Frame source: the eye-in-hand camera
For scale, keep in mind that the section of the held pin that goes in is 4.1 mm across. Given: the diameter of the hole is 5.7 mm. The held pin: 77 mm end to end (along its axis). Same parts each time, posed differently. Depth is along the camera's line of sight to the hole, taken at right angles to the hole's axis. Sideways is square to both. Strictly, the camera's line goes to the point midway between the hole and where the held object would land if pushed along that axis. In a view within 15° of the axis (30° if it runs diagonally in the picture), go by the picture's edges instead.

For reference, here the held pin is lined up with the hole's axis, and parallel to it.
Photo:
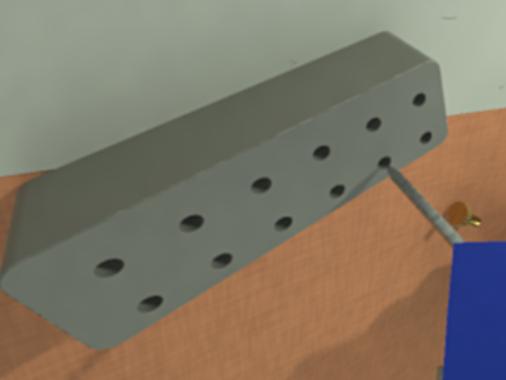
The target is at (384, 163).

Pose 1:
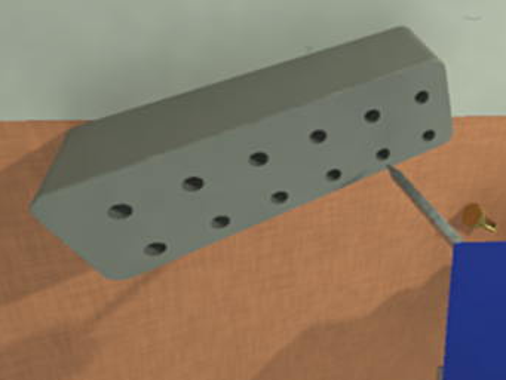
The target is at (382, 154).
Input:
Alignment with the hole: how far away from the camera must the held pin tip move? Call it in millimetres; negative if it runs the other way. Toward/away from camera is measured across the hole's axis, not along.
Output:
-1.1
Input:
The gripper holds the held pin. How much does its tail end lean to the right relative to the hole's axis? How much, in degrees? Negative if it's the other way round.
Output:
10.6
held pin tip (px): (387, 165)
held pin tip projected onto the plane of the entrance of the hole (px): (383, 156)
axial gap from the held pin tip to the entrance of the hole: 4.8 mm

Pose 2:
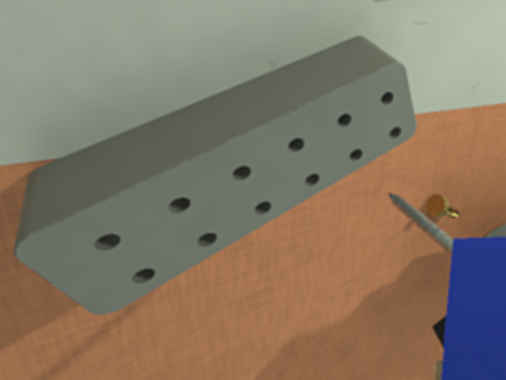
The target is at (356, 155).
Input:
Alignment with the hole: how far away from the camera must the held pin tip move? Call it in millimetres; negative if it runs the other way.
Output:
-5.3
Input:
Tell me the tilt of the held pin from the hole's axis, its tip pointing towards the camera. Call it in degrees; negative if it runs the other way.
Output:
-11.9
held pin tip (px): (388, 193)
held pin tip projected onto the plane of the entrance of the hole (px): (362, 161)
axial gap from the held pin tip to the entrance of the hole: 21.6 mm

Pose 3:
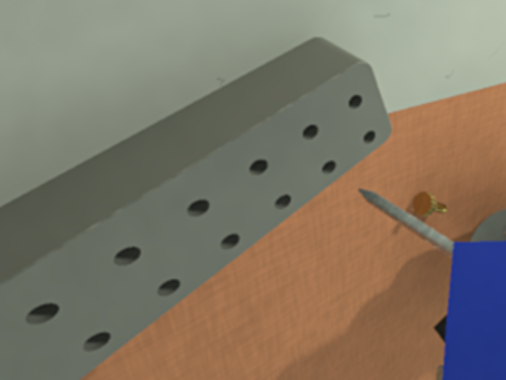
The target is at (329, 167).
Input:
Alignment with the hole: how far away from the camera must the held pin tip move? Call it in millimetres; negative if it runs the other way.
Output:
-0.4
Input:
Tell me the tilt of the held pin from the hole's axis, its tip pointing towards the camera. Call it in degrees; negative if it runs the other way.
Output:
1.9
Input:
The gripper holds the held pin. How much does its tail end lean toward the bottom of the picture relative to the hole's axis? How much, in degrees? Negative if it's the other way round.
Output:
-7.5
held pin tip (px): (358, 189)
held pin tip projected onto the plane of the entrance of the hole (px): (332, 165)
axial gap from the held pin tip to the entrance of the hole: 17.3 mm

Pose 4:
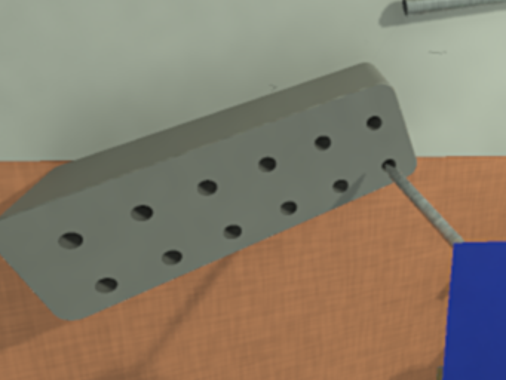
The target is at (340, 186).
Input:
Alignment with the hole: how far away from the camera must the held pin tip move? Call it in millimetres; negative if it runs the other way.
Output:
4.3
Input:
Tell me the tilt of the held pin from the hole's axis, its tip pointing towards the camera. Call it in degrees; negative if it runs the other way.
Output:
15.3
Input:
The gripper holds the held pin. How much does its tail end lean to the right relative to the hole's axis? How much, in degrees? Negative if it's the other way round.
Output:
13.5
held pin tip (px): (385, 164)
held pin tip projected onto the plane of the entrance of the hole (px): (382, 158)
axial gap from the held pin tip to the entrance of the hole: 5.2 mm

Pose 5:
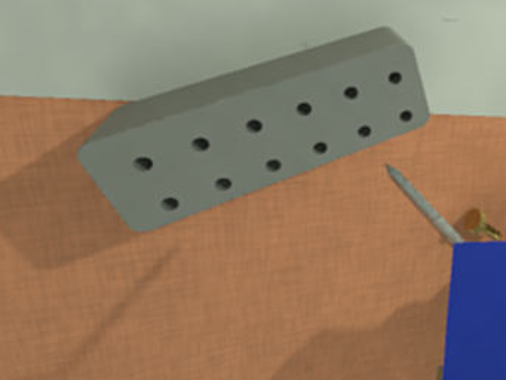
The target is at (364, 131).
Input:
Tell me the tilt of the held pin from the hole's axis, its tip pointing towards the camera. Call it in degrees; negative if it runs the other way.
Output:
12.6
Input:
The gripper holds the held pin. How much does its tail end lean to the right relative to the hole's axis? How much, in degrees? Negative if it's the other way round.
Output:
13.7
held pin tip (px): (385, 164)
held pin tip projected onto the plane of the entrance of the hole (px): (370, 129)
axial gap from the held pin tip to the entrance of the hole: 28.4 mm

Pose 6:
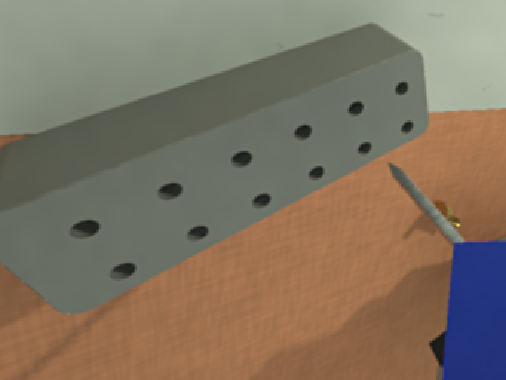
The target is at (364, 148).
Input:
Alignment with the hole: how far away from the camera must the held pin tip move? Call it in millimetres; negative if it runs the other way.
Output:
-3.8
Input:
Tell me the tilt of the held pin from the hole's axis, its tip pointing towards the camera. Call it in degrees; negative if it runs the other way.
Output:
-0.6
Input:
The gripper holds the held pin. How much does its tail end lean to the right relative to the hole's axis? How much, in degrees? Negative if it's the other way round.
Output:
-1.2
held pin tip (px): (388, 163)
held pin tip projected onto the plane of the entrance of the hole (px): (375, 148)
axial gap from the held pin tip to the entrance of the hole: 10.0 mm

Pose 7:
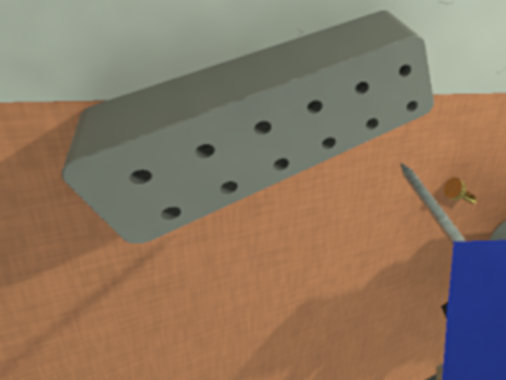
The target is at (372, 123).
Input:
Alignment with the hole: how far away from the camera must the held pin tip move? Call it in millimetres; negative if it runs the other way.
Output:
-2.5
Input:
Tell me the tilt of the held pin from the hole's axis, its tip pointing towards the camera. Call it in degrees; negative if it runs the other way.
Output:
-3.2
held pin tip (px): (400, 163)
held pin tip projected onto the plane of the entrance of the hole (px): (375, 127)
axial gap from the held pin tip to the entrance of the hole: 25.3 mm
